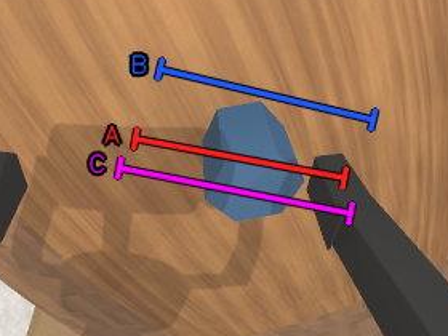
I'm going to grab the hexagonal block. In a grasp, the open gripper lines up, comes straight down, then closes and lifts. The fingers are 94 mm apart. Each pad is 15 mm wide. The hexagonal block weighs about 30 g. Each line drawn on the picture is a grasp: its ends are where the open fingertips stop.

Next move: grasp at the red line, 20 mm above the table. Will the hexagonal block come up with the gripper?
Yes
